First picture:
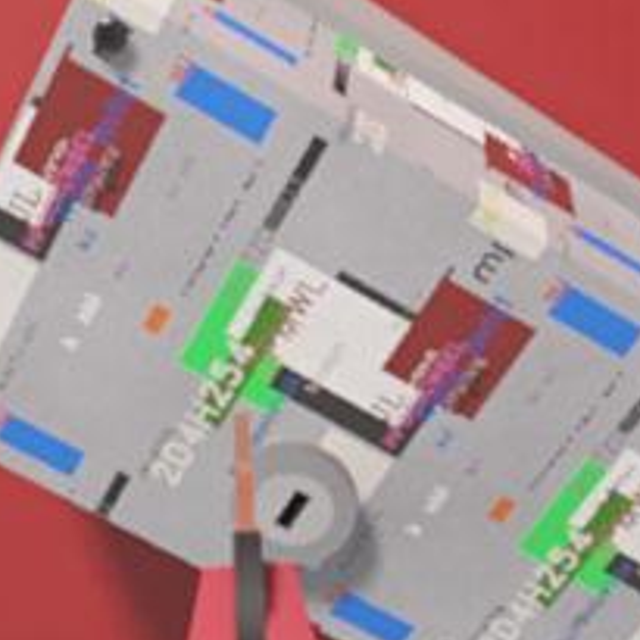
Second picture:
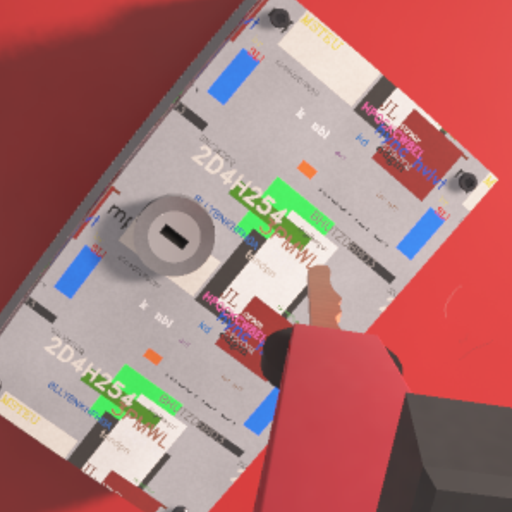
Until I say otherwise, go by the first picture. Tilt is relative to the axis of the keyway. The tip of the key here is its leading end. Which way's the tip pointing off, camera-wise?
Toward the camera.
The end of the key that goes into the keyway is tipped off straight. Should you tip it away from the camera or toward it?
away
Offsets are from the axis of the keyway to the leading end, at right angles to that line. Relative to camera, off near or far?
Near
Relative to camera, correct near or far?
Far
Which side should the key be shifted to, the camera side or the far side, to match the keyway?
The far side, 28.8 mm.
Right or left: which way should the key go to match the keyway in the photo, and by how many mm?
Right, 8.9 mm
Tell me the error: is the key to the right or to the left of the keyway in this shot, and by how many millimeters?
To the left, 8.9 millimeters
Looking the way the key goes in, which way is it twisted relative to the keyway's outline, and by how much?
Counterclockwise, 31°
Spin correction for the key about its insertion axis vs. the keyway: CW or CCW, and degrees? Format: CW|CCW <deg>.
CW 31
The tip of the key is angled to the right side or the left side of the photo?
It is angled to the left side.
